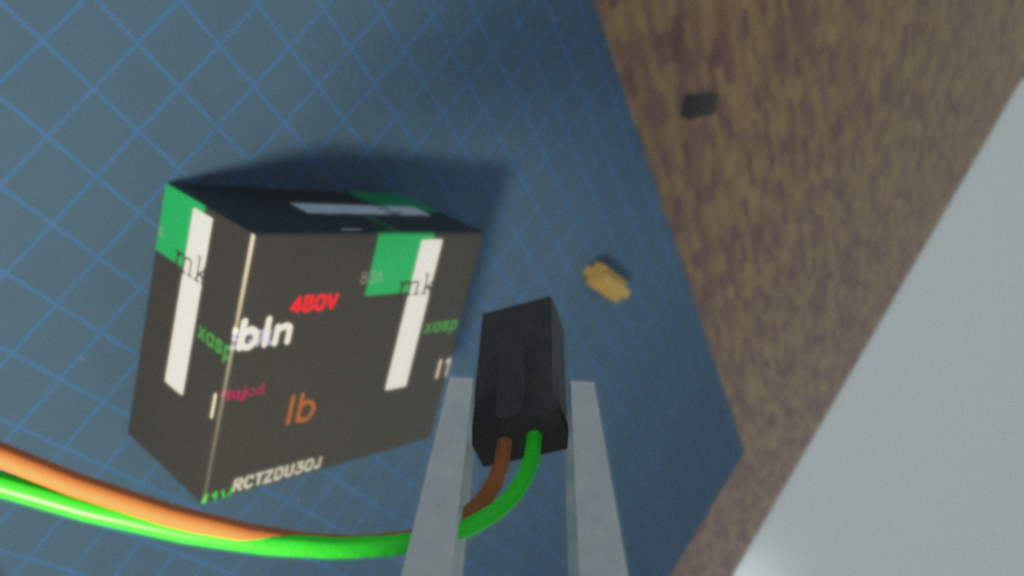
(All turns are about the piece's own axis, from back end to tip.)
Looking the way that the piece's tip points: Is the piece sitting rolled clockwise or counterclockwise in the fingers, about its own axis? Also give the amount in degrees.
Counterclockwise, 20 degrees
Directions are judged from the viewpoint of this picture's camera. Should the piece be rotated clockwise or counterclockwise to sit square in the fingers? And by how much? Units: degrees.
Clockwise, 20 degrees
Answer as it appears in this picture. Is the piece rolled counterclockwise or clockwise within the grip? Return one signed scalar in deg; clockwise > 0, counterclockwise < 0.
-20
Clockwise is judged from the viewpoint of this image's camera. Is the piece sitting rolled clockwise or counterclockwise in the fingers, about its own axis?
Counterclockwise
